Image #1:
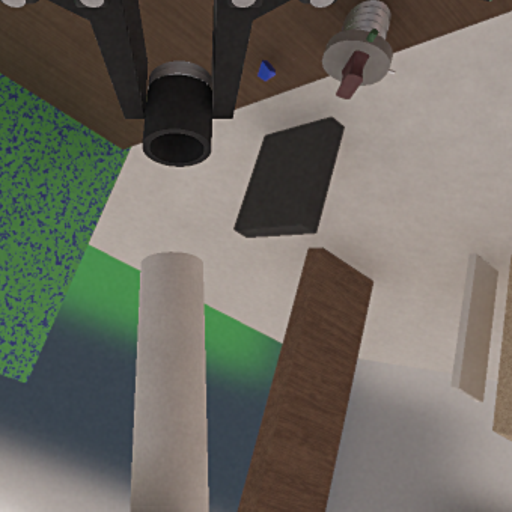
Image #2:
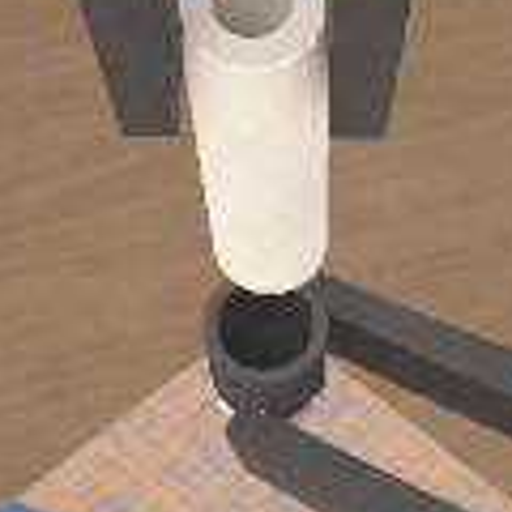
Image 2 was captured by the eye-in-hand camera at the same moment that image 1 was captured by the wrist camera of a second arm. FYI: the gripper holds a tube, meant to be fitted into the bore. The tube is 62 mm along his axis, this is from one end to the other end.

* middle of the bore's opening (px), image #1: (176, 148)
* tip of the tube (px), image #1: (172, 264)
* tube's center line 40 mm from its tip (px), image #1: (170, 452)
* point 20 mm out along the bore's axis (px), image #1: (172, 214)
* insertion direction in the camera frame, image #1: [0.03, -0.85, 0.52]
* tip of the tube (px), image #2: (270, 240)
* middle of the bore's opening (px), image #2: (265, 324)
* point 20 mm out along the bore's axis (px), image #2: (261, 272)
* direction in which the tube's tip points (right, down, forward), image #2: [0.00, 0.37, 0.93]
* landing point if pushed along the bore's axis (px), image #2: (275, 334)
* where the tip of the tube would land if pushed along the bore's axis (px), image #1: (179, 144)

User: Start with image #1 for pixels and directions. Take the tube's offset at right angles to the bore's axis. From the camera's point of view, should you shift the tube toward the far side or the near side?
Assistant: The far side

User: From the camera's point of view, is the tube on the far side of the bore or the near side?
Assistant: The near side

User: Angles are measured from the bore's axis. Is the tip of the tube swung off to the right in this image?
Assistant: No.

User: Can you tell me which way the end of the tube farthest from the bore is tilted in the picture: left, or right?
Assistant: Right
